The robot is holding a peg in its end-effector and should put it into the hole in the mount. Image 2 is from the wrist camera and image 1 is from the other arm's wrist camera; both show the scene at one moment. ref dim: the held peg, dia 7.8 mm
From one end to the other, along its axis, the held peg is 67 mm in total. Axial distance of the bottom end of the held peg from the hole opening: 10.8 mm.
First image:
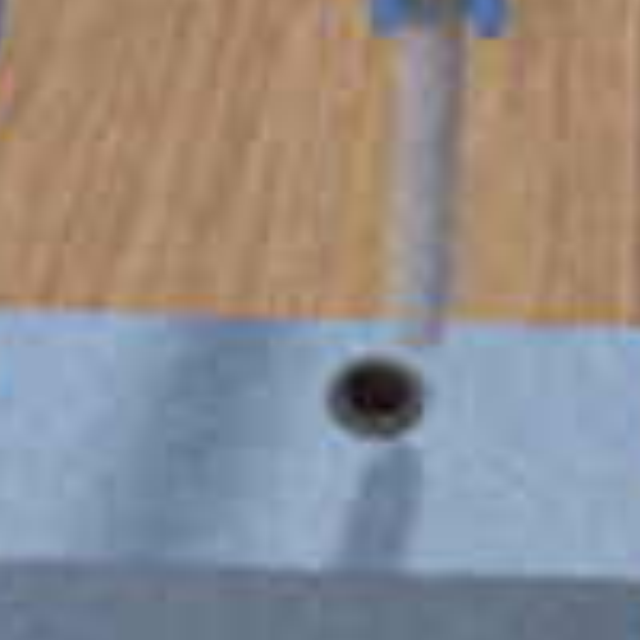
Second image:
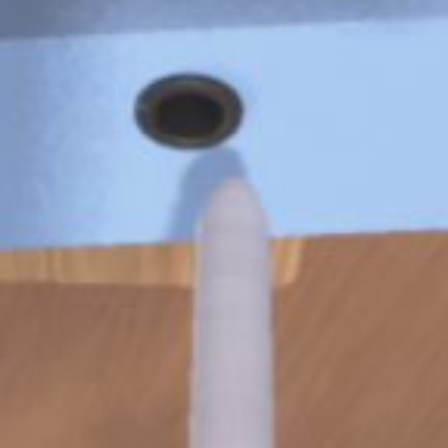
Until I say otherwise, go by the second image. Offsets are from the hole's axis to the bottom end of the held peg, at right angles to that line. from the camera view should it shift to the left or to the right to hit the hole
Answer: to the left

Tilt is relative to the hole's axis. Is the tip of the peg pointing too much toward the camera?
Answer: No

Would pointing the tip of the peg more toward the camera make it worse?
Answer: No

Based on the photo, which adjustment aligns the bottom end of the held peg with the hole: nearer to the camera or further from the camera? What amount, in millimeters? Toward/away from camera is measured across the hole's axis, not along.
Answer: further, 0.2 mm
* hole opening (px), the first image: (376, 391)
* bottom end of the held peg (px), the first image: (419, 336)
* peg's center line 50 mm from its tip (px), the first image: (434, 3)
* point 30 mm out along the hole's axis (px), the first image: (385, 225)
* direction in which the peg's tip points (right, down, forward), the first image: [-0.01, 0.86, 0.51]
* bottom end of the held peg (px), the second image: (232, 192)
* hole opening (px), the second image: (188, 118)
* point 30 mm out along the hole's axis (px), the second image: (185, 347)
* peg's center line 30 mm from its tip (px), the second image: (231, 432)
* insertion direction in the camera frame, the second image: [-0.01, -0.70, 0.71]
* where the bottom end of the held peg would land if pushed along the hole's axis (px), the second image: (231, 117)
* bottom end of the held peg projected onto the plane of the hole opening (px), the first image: (415, 393)
